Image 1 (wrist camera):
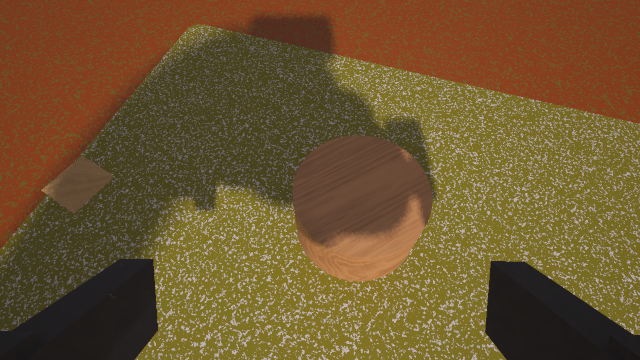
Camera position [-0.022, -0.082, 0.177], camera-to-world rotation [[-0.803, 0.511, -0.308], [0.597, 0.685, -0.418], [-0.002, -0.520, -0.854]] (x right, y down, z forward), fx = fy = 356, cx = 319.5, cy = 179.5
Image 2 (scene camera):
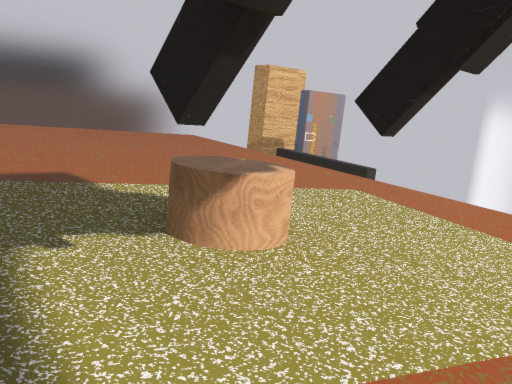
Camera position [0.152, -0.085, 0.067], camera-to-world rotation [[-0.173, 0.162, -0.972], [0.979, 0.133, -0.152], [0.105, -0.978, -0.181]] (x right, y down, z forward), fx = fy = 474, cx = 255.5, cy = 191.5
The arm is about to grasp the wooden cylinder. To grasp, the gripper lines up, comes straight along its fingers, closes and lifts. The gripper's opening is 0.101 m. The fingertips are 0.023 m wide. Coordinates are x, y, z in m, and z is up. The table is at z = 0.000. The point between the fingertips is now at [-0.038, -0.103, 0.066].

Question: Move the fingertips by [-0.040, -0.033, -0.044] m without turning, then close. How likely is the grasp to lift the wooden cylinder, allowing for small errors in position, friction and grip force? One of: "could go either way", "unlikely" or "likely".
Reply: likely

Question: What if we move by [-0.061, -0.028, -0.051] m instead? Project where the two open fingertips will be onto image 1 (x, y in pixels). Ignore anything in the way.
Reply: [285, 201] and [482, 202]

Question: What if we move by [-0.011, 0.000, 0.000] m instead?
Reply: [190, 272] and [511, 274]
